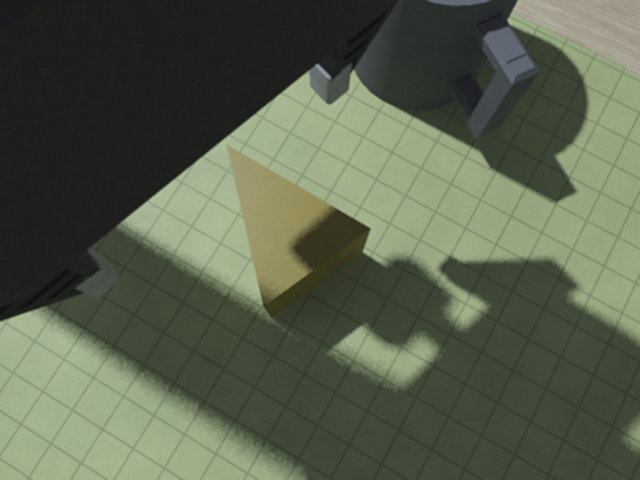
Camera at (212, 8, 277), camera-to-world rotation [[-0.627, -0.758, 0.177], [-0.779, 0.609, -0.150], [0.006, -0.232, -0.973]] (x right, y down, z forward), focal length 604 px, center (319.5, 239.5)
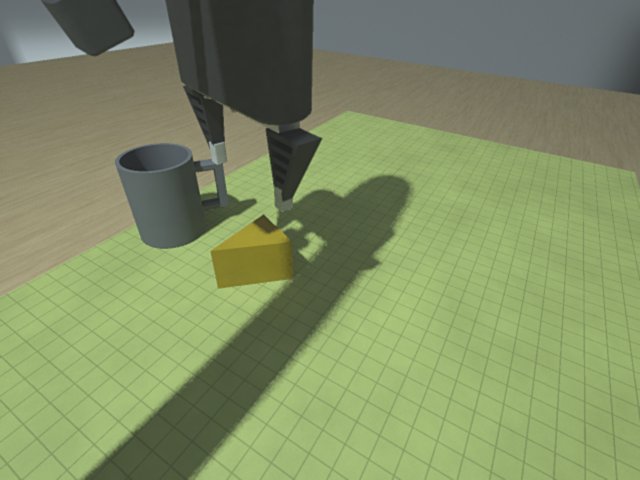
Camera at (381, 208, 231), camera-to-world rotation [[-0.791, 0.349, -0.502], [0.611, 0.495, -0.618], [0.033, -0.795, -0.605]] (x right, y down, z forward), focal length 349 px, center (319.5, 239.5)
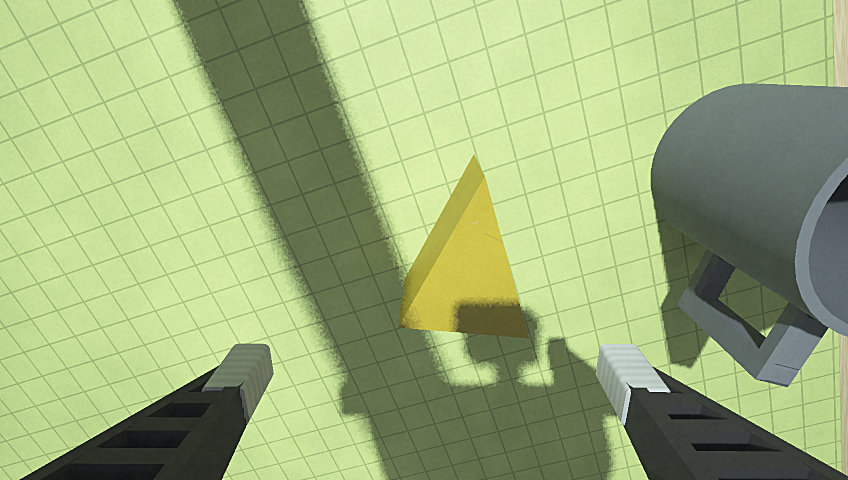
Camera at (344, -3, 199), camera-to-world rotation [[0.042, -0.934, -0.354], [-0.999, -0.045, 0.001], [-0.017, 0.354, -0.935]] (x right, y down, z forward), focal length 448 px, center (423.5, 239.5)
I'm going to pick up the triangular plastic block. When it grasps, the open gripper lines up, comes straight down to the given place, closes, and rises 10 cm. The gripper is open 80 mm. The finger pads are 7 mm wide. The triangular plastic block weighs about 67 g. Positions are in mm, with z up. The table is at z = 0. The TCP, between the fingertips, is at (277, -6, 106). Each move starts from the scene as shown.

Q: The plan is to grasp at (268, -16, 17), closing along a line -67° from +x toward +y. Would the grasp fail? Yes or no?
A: No

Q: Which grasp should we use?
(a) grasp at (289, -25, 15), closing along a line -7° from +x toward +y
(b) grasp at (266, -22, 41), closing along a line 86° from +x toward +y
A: (b)

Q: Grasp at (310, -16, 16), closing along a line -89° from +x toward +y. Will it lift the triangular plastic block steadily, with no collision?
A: Yes

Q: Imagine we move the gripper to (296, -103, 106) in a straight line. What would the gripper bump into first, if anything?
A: Nothing

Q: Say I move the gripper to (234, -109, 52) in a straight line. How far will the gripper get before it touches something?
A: About 76 mm

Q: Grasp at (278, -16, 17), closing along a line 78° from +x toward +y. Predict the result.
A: It's held firmly, and lifts cleanly.

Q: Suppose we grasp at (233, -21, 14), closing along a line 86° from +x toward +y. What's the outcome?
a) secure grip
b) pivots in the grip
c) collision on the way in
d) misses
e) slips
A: d

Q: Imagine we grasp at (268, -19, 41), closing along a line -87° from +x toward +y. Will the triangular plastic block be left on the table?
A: No

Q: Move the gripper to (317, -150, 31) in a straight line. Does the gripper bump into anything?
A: Yes

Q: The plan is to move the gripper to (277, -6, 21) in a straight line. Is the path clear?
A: Yes.

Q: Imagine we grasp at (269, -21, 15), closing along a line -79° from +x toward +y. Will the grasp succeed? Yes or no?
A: Yes
